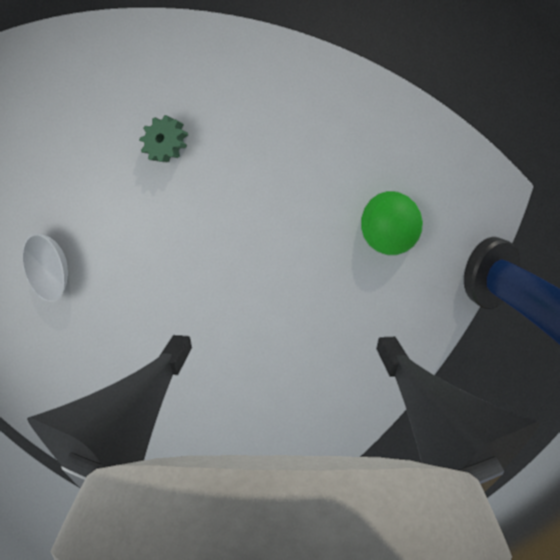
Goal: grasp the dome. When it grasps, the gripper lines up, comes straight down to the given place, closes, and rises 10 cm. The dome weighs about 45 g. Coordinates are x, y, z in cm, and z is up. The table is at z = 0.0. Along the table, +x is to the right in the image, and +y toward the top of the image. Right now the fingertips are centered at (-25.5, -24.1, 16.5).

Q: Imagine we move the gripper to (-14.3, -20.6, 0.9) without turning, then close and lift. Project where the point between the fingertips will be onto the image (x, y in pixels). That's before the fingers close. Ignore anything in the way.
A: (398, 219)

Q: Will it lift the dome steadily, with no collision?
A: Yes.

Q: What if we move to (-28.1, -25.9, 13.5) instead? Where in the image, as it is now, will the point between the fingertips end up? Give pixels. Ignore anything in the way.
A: (238, 341)

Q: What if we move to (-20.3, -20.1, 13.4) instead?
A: (390, 237)
